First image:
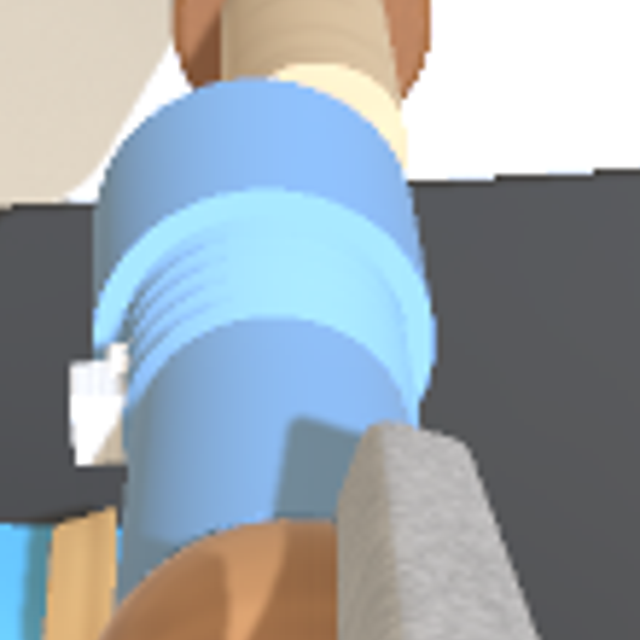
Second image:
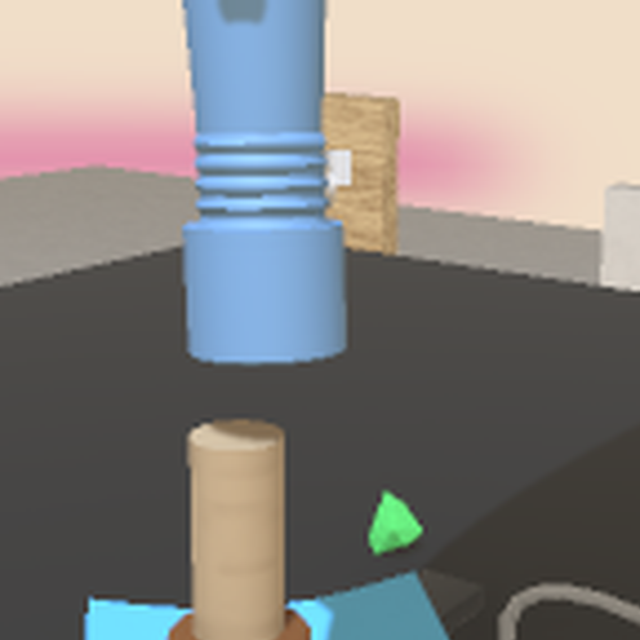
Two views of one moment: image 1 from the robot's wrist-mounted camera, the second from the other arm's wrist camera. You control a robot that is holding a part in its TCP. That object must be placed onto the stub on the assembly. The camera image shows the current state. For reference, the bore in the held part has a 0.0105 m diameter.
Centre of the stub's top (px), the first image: (316, 150)
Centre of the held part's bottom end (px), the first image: (253, 222)
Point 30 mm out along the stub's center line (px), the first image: (340, 364)
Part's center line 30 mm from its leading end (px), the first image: (277, 522)
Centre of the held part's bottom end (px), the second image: (268, 350)
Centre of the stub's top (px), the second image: (237, 435)
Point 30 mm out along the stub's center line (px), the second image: (233, 148)
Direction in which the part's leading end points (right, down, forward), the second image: [0.01, 0.99, 0.17]
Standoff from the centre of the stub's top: 8.7 mm
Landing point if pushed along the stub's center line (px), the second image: (269, 429)
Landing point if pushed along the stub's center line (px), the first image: (250, 166)
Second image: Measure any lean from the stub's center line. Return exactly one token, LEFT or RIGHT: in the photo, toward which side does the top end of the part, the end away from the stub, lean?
LEFT
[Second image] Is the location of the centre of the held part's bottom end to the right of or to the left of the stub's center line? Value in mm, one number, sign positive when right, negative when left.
3.3
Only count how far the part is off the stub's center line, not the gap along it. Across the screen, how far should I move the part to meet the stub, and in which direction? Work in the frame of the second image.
3.3 mm to the left
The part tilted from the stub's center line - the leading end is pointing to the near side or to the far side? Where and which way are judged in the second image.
Near side
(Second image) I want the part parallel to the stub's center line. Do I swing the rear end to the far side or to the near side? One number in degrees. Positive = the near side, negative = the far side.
6
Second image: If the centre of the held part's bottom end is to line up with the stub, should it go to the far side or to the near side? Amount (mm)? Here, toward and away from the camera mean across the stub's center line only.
Near side, 1.4 mm
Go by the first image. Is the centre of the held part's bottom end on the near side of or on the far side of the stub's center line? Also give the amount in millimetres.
Far side, 0.6 mm
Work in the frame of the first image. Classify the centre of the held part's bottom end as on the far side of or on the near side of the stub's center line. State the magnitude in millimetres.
Far side, 0.6 mm
